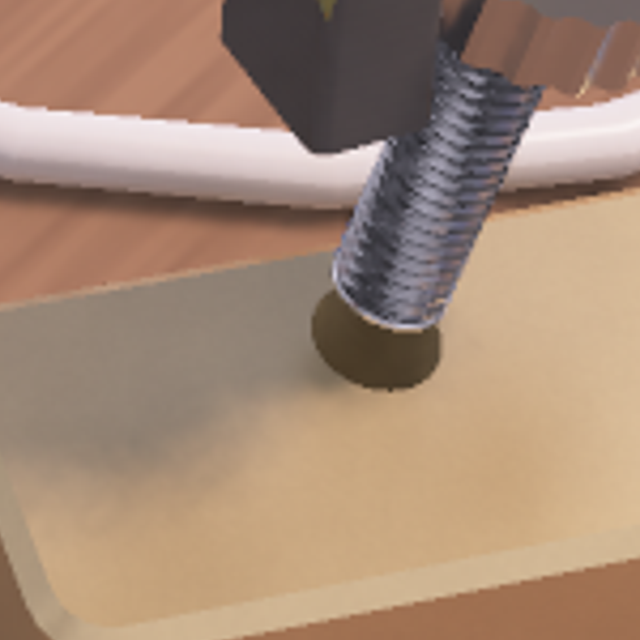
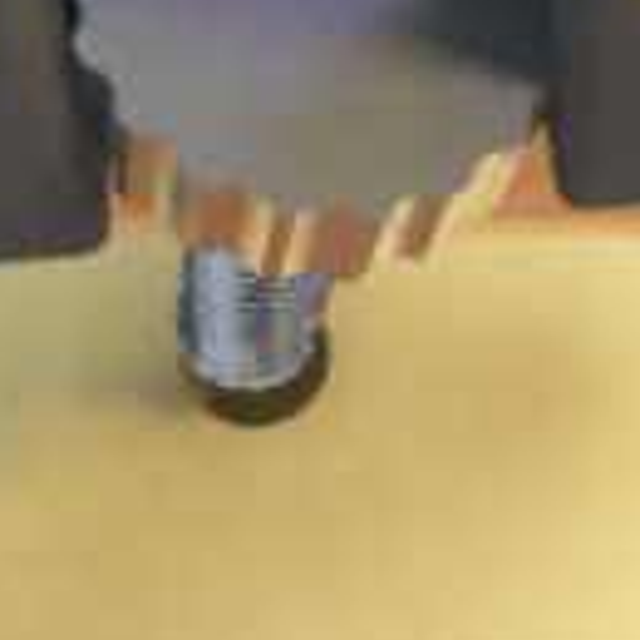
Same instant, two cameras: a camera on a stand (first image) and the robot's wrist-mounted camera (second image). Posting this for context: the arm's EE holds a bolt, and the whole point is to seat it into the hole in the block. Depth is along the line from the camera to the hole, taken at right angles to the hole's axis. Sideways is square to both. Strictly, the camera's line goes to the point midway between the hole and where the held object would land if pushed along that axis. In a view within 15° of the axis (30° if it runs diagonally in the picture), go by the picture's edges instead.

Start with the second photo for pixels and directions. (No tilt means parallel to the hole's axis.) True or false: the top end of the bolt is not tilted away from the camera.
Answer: False
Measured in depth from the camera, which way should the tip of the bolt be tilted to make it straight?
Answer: Away from the camera
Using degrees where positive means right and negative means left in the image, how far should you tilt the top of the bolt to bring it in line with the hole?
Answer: -12°
